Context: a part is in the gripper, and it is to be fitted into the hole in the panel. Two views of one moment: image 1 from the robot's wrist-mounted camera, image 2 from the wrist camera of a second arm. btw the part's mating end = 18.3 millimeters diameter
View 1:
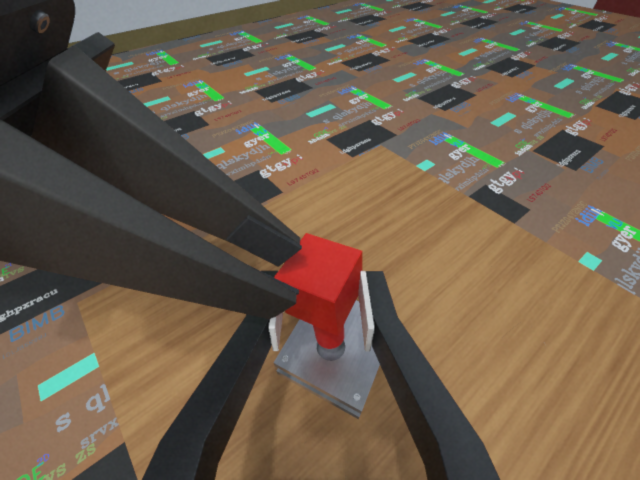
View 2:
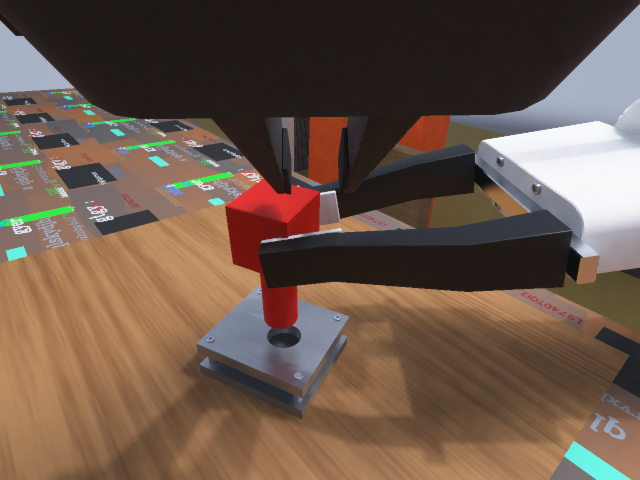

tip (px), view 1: (330, 334)
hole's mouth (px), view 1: (330, 346)
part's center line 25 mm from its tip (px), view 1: (326, 315)
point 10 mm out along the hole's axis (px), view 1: (331, 339)
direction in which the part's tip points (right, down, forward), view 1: [0.10, 0.67, 0.74]
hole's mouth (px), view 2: (284, 335)
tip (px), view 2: (281, 316)
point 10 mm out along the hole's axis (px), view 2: (284, 321)
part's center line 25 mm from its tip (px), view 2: (278, 281)
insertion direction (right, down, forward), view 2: [-0.04, 0.87, 0.49]
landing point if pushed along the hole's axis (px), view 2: (281, 336)
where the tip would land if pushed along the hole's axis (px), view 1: (329, 343)

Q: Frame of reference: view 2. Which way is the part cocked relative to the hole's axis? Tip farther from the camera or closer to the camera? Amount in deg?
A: 5° farther

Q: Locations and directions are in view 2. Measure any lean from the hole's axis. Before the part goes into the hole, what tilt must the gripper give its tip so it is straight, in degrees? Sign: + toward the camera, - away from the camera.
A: +5°

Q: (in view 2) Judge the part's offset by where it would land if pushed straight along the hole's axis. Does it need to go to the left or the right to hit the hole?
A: right

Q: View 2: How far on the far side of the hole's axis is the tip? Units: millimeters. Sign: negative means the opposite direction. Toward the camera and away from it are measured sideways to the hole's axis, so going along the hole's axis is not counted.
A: -1

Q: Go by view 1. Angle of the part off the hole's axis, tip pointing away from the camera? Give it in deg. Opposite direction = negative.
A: -1
